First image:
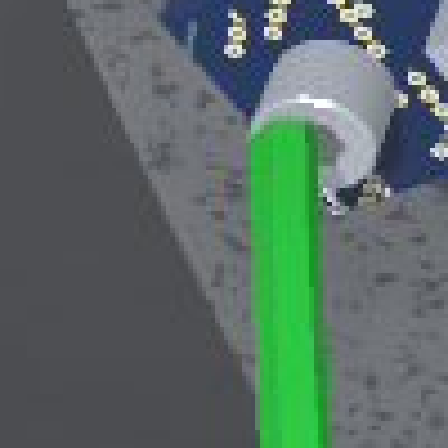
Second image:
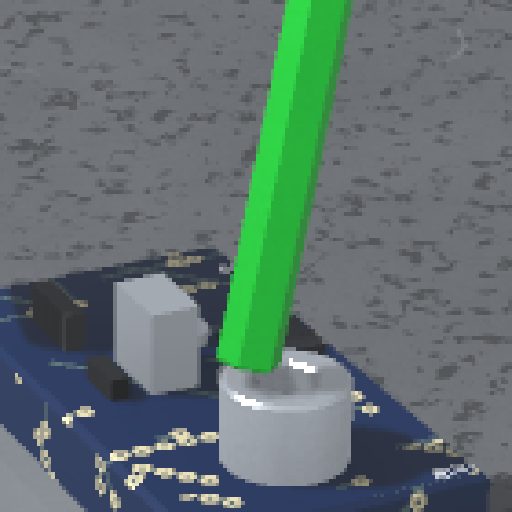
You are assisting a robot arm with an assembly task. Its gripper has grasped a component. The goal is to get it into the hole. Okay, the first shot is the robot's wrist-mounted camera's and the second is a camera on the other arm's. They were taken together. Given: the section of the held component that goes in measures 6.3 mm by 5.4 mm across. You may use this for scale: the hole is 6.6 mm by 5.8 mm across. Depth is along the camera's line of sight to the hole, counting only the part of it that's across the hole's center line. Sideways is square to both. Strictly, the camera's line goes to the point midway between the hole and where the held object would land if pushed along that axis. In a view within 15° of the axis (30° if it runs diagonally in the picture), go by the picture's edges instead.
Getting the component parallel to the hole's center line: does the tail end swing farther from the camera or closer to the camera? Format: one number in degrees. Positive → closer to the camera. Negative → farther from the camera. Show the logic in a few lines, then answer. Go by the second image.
If it were straight, the component would be seen about 63° from end-on
It's seen about 78° from end-on
Its tail end leans 78 - 63 = 15° farther from the camera, so its tip points closer to the camera
Final answer: 15

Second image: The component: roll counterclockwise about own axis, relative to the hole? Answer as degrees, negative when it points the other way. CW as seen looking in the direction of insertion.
-16

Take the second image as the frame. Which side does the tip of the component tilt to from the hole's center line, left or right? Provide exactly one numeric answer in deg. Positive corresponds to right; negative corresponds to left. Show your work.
Tip at [247, 366]
30 mm back along its center line: [309, 54]
If it were straight, that would be at [255, 70]
The difference has a component of 54.0 px right
At about 10.88 px/mm, that's 54.0 / 10.88 = 5.0 mm
Its tail end leans asin(5.0 / 30) = 10° that way, so its tip points left
Final answer: -10

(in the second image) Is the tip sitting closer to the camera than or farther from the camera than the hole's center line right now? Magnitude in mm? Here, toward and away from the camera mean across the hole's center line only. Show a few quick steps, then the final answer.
The second image: tip at [247, 366], hole at [287, 377]
The first image: tip at [284, 133], hole at [311, 147]
Let g be the gap along the axis, d the offset away from the second image's camera, and s the offset to the right in the second image
s ≈ -3.8 mm
In the second image it looks 0.9 mm out along the axis: 0.89 g + 0.45 d = 0.9
In the first image it looks -3.0 mm across the axis (right is positive): 0.93 d + 0.36 s = -3.0
Solving: g = 1.9 mm, d = -1.8 mm
Final answer: 1.8 mm closer
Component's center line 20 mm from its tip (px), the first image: [288, 315]
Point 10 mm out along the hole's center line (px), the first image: [285, 224]
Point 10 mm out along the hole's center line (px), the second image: [290, 282]
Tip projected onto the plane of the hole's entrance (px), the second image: [246, 384]
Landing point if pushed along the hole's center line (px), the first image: [289, 119]
